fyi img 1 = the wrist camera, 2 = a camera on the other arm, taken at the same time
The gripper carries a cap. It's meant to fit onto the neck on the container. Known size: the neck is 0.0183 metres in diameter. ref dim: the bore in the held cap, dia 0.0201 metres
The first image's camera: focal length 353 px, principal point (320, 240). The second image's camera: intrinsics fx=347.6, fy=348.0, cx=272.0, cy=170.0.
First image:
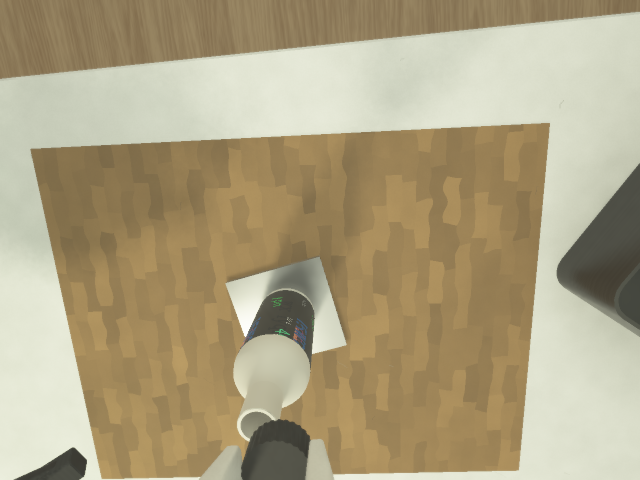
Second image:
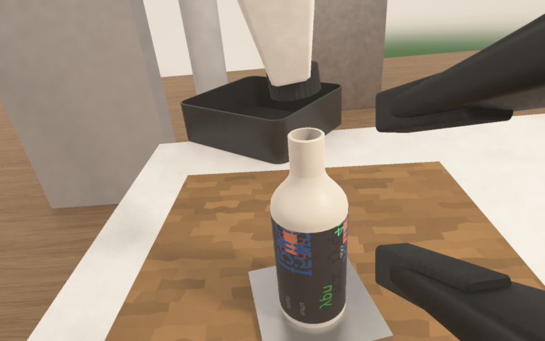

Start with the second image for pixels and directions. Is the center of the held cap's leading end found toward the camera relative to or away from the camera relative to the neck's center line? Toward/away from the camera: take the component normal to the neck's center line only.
away
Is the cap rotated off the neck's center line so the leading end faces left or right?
right
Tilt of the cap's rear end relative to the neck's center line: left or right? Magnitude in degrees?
left, 7 degrees
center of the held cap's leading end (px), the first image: (280, 450)
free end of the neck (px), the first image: (257, 426)
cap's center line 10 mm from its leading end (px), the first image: (277, 469)
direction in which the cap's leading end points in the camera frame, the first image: [0.02, -0.10, 0.99]
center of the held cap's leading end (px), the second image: (295, 92)
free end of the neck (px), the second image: (306, 134)
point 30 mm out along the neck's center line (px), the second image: (303, 72)
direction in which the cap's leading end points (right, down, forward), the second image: [0.19, 0.87, 0.46]
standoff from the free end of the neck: 17.5 mm
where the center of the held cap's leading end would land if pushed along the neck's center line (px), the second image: (297, 125)
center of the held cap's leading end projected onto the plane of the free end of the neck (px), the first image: (286, 418)
